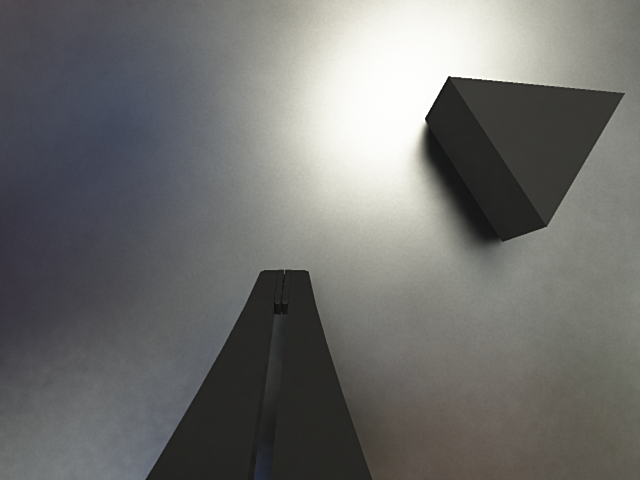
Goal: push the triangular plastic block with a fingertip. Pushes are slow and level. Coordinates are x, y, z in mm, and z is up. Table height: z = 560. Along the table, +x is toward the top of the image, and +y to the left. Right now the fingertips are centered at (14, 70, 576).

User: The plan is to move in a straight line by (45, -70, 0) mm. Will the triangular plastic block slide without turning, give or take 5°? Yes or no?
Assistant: No

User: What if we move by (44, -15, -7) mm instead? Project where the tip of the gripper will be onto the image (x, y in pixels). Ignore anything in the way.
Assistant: (336, 138)

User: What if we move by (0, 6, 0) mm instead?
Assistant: (265, 275)
